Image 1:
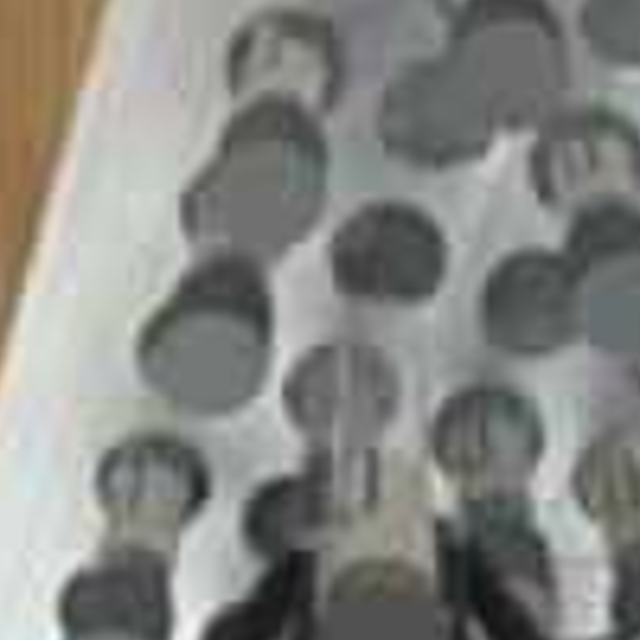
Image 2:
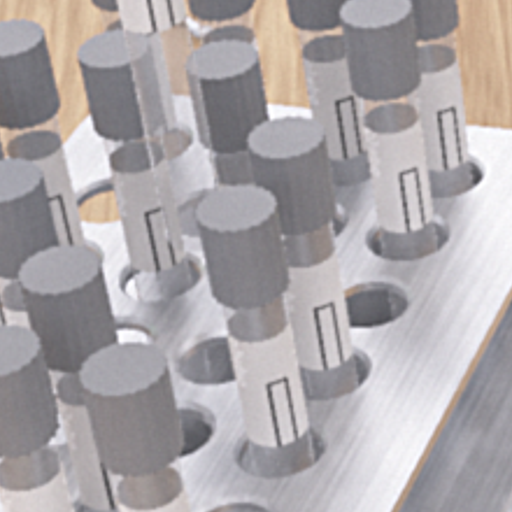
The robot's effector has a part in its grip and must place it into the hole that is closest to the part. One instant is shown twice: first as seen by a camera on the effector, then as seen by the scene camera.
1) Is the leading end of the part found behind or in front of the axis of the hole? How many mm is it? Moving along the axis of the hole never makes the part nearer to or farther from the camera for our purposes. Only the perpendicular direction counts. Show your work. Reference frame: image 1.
Image 1: tip at (381, 328), hole at (388, 259)
Image 2: tip at (197, 236), hole at (218, 356)
Let g be the gap along the axis, d the offset away from image 1's camera, and s the offset to the right in image 1
s ≈ -0.9 mm
In image 1 it looks 7.5 mm out along the axis: 0.36 g + 0.93 d = 7.5
In image 2 it looks 18.9 mm out along the axis: 0.8 g + 0.59 d + 0.13 s = 18.9
Solving: g = 24.9 mm, d = -1.6 mm
Final answer: 1.6 mm in front

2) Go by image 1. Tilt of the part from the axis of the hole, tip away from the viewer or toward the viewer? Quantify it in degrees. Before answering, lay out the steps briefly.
Tip at (381, 328)
50 mm back along its center line: (381, 548)
If it were straight, that would be at (381, 549)
The difference has a component of 0.4 px toward the viewer
At about 10.19 px/mm, that's 0.4 / 10.19 = 0.0 mm
Its rear end leans asin(0.0 / 50) = 0° that way
Final answer: 0°

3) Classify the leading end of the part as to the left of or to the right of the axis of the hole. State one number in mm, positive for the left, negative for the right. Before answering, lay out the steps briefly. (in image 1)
Tip at (381, 328), hole at (388, 259)
Gap along the axis ≈ 24.9 mm
Pushed straight in, it lands at (381, 248)
Its miss has a component of 7.2 px to the left
Scale that way ≈ 8.29 px/mm
Offset = 7.2 / 8.29 = 0.9 mm
Final answer: 0.9

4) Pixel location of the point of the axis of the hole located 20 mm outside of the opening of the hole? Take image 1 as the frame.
(389, 323)

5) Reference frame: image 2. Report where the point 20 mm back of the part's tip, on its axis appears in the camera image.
(176, 129)

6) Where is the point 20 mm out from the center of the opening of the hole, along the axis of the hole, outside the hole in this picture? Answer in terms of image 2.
(198, 257)

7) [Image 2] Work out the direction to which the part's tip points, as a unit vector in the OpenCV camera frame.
[0.07, 0.82, 0.57]

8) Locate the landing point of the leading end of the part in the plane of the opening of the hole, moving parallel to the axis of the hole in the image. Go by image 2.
(222, 361)
